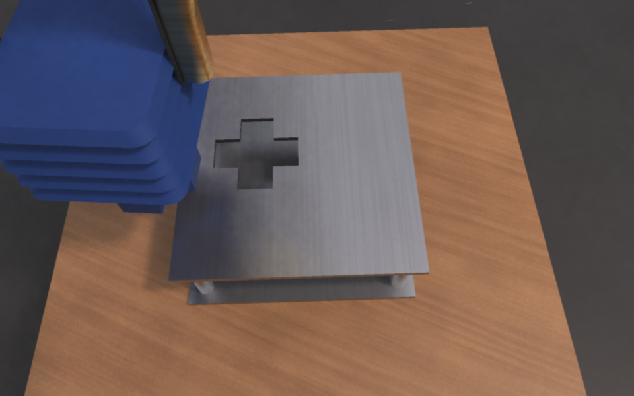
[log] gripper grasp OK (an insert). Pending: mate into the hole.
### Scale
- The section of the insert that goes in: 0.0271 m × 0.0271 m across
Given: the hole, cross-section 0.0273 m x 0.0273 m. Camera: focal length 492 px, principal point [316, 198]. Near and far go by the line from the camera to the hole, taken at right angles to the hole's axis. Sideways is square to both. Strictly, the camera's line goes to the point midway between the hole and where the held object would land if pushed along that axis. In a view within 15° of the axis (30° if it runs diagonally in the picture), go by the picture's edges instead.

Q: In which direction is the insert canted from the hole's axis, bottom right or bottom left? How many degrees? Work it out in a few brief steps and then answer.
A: Bottom at [154, 174]
50 mm back along its center line: [81, 50]
If it were straight, that would be at [81, 50]
The difference has a component of 0.0 px right
At about 5.05 px/mm, that's 0.0 / 5.05 = 0.0 mm
Its top leans asin(0.0 / 50) = 0° that way
=> 0°
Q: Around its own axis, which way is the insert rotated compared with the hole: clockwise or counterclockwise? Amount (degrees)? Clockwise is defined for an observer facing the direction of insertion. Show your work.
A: Across its bottom, its midline runs from [111, 172] to [197, 175]
Matched to the hole, that would run from [110, 175] to [197, 172]
So it's rolled about 5° clockwise
=> 5° clockwise
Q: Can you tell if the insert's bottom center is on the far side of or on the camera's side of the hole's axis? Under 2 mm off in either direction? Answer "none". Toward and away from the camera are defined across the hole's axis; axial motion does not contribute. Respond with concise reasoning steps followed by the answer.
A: Bottom at [154, 174], hole at [256, 152]
Gap along the axis ≈ 8.8 mm
Pushed straight in, it lands at [162, 188]
Its miss has a component of 2.1 px towards the camera
Scale that way ≈ 2.63 px/mm
Offset = 2.1 / 2.63 = 0.8 mm
=> none
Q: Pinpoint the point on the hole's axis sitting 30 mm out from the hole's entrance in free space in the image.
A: [242, 91]
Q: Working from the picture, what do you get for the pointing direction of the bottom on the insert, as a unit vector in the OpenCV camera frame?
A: [0.01, 0.47, 0.88]
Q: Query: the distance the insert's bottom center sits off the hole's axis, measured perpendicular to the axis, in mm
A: 31.5
